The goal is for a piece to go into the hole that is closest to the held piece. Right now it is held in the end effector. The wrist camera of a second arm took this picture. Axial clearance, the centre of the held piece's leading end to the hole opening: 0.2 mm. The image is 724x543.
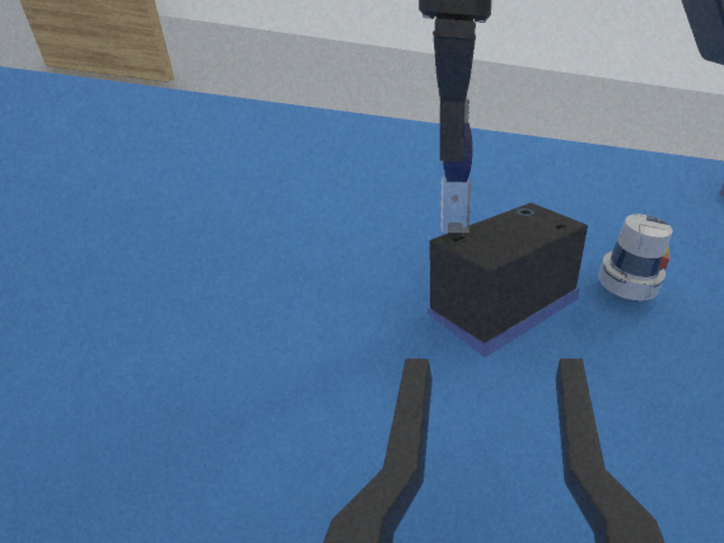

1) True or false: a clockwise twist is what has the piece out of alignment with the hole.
True
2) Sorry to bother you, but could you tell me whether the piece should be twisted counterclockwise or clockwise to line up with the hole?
Counterclockwise
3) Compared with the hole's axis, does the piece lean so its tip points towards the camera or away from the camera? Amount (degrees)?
1° towards
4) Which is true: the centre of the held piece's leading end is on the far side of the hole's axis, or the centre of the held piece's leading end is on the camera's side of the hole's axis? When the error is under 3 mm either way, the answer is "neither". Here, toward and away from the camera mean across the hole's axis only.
neither
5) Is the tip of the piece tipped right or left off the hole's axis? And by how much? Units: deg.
0°
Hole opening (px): (457, 238)
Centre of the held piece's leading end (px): (454, 237)
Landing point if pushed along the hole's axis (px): (454, 237)
